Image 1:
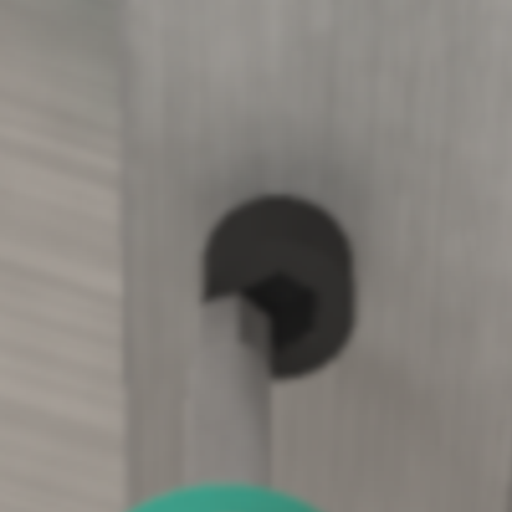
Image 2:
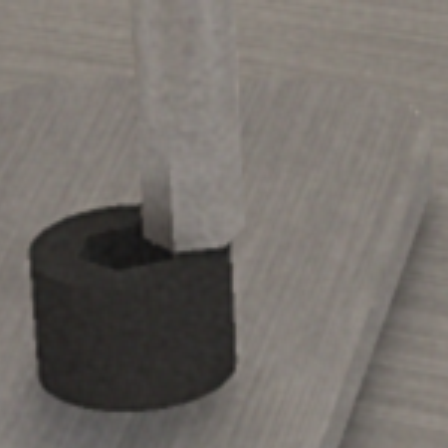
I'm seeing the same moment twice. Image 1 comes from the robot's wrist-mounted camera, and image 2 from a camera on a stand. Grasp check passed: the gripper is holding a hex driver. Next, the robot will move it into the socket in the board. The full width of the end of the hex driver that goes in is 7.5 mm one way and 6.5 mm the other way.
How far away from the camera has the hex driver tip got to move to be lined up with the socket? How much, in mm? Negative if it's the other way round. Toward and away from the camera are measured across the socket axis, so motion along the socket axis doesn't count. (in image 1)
-1.3
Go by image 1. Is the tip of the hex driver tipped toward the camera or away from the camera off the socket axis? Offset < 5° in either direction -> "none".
none
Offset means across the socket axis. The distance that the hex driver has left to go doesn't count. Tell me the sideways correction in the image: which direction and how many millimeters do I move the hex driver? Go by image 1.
Right, 4.6 mm
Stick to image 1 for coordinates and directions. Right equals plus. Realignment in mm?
4.6 mm
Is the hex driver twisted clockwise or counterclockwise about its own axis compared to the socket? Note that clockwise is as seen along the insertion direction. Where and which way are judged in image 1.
clockwise
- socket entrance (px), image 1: (278, 312)
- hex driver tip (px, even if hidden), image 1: (230, 325)
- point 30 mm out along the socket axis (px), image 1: (282, 480)
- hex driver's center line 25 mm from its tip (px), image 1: (228, 463)
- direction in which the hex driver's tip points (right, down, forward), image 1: [-0.02, -0.60, 0.80]
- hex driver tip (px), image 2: (194, 236)
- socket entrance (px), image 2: (129, 245)
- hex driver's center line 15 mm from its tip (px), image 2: (184, 45)
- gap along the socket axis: 0.1 mm
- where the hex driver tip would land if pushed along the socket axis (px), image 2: (194, 238)
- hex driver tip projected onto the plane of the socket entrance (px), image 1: (230, 325)
